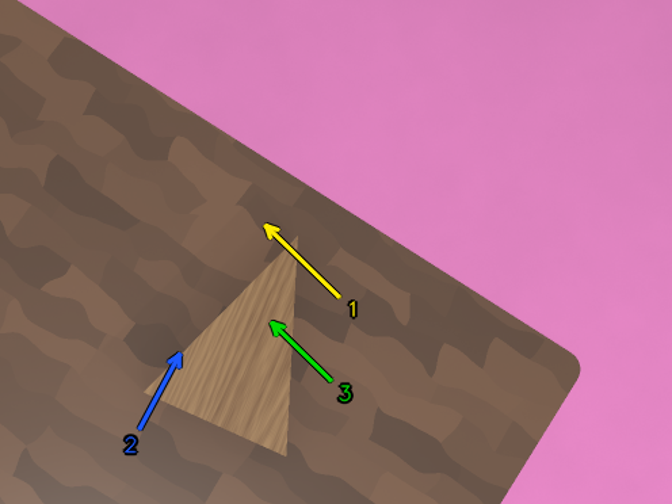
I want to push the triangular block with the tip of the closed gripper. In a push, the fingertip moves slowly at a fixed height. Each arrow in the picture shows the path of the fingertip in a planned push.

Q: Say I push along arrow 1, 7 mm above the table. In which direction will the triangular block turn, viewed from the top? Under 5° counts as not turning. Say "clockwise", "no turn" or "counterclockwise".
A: counterclockwise
